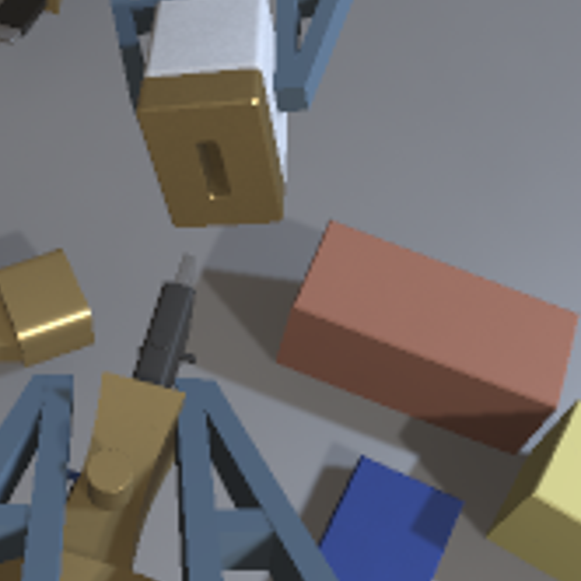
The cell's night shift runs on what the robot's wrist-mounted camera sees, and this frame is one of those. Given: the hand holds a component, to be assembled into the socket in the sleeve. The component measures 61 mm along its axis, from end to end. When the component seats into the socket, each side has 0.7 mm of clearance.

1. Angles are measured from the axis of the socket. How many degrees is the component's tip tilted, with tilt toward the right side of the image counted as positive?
9°
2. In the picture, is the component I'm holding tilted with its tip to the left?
No
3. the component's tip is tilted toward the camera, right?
yes
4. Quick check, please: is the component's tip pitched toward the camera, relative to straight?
Yes
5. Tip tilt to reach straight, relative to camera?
2° away from the camera.
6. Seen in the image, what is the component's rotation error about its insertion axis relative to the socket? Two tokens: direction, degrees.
clockwise 16
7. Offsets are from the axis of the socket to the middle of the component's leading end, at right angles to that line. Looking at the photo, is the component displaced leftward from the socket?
Yes
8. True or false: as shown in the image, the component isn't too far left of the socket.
False
